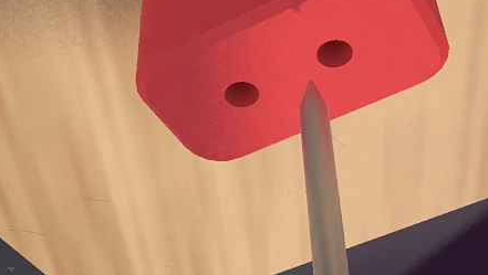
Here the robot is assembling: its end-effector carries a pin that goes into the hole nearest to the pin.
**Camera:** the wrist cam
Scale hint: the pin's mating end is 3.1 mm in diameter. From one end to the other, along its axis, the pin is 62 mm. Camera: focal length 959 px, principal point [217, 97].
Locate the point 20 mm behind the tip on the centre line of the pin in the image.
[326, 227]
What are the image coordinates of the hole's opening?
[334, 53]
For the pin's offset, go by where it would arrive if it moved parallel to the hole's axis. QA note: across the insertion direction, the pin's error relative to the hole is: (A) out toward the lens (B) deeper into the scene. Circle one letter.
A
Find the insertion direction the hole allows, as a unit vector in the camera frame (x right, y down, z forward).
[-0.01, -0.69, 0.73]
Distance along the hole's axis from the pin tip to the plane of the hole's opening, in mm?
6.3 mm
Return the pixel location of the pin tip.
[310, 81]
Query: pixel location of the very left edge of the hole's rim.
[316, 56]
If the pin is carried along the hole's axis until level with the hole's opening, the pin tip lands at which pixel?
[306, 43]
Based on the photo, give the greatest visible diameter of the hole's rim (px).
37 px
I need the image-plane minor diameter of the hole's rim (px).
27 px
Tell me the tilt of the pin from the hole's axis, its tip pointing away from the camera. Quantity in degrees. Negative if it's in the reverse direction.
0.9
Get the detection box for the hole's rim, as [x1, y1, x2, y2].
[316, 40, 352, 67]
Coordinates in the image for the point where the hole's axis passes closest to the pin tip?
[340, 92]
